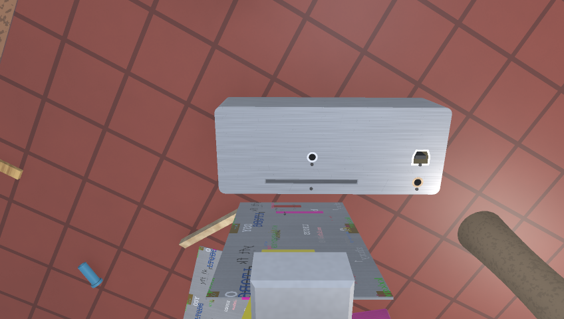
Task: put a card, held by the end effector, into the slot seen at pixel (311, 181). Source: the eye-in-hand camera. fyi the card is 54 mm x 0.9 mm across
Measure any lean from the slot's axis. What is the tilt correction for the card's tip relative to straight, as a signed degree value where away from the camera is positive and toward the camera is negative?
-7°
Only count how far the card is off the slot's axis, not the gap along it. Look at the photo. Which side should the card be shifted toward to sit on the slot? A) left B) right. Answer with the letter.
B
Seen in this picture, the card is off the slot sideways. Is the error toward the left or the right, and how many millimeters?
Toward the left, 13 mm
